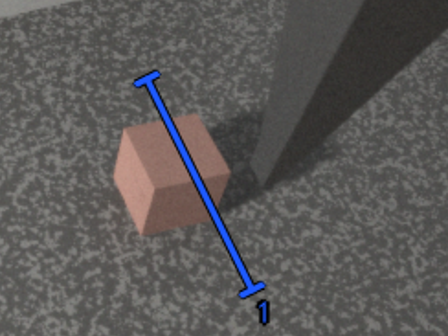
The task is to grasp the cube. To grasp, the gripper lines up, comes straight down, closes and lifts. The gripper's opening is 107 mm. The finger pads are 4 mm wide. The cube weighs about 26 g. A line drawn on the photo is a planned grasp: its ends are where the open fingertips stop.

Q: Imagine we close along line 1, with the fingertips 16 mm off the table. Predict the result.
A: It's held firmly, and lifts cleanly.
